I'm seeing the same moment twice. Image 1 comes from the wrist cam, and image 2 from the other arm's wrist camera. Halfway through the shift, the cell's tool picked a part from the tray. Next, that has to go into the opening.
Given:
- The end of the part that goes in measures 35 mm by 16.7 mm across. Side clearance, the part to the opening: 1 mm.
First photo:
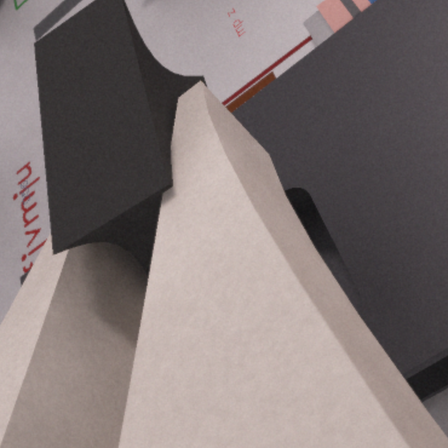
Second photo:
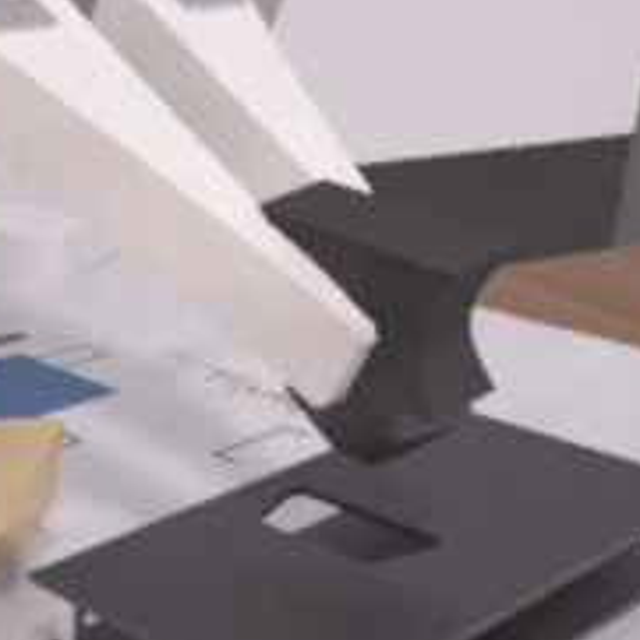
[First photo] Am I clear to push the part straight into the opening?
No. Swing the part's back end 8° down in the image, pivoting on its leading end. Shift the part 1.6 mm down in the image and 2.5 mm towards the camera. Then slide it straight in.
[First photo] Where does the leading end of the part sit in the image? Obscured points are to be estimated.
(239, 229)
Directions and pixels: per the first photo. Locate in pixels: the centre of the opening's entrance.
(293, 266)
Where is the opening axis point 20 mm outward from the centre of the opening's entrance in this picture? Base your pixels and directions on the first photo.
(234, 237)
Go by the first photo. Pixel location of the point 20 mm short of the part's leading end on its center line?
(177, 176)
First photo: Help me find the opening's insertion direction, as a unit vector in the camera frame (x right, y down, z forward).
[0.59, 0.39, 0.71]
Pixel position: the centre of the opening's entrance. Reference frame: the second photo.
(340, 525)
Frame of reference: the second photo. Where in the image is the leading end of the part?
(361, 449)
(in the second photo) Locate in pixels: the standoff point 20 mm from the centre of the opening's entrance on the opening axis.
(349, 427)
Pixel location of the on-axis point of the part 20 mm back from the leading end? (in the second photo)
(371, 348)
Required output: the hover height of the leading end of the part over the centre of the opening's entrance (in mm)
16.5
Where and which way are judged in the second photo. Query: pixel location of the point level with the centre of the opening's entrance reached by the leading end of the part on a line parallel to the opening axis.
(353, 530)
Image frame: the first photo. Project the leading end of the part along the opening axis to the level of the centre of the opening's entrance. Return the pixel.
(287, 253)
